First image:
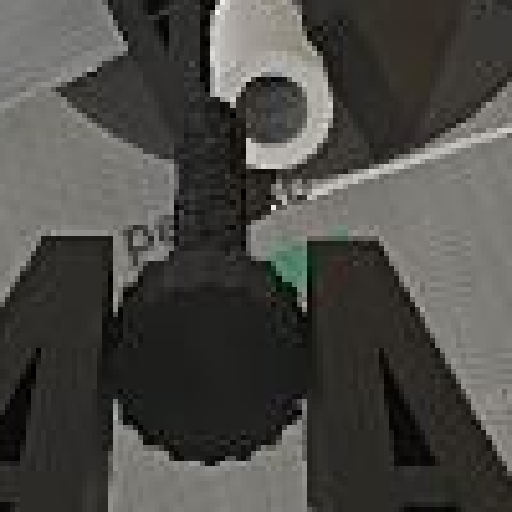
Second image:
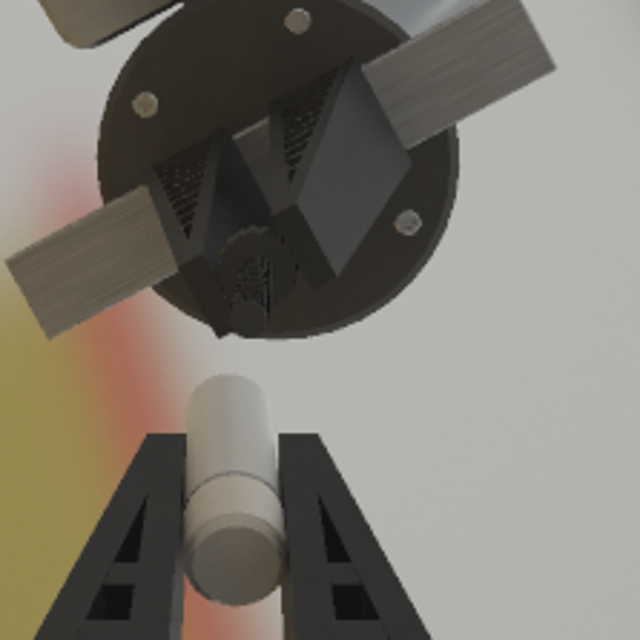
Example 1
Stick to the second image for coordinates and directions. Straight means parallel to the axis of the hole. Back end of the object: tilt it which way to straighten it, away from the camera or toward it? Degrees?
Toward the camera, 9°
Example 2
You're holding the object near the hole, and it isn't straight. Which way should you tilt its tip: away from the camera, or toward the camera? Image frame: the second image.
away
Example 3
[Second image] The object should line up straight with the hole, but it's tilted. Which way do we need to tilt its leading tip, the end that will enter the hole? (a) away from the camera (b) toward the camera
a
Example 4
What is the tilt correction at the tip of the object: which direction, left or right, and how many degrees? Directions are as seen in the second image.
Right, 4°
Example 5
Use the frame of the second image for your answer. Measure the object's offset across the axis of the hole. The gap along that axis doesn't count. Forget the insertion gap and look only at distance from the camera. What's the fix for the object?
Move it away from the camera.
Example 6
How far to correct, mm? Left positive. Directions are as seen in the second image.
3 mm
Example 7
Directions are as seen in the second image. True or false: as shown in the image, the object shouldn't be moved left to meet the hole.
False
